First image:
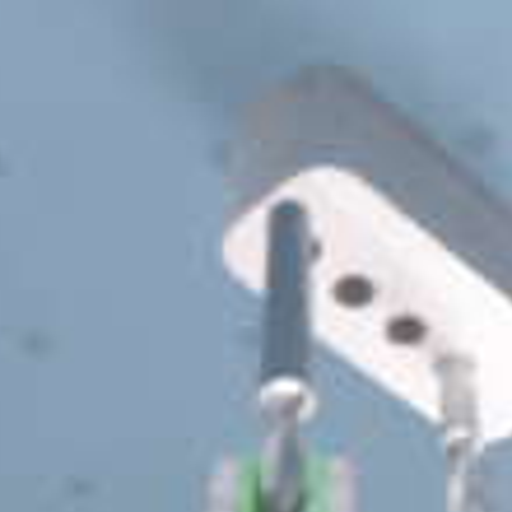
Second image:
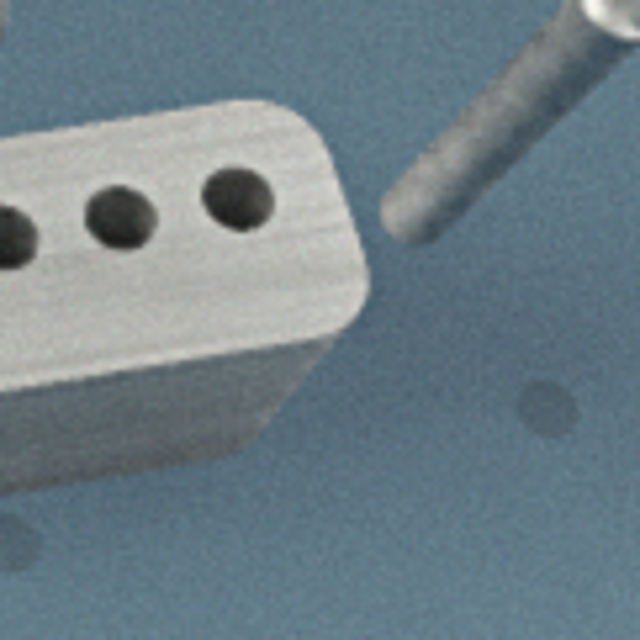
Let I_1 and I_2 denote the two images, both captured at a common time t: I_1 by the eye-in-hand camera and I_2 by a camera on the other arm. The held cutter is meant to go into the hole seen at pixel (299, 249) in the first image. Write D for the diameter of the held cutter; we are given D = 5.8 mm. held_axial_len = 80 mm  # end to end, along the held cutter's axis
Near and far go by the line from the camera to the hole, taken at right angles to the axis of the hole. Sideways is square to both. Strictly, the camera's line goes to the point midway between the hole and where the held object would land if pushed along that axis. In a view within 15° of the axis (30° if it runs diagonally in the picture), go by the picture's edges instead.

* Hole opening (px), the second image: [238, 198]
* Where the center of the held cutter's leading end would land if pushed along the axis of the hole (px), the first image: [291, 174]
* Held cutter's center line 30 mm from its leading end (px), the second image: [587, 37]
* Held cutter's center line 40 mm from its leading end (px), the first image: [285, 433]
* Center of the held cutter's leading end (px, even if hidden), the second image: [411, 216]
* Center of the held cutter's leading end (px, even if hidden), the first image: [289, 215]
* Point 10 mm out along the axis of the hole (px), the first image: [297, 297]
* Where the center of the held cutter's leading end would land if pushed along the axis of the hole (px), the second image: [373, 264]
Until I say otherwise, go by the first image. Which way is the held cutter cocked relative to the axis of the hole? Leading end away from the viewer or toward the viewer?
Away
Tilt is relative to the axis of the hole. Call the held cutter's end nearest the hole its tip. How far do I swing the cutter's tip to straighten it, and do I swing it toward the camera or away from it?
3°, toward the camera
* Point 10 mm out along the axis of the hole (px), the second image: [274, 142]
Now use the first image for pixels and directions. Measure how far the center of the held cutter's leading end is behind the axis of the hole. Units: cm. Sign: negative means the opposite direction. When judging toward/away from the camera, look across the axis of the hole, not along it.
-1.3
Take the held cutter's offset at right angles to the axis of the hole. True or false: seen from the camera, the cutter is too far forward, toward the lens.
True
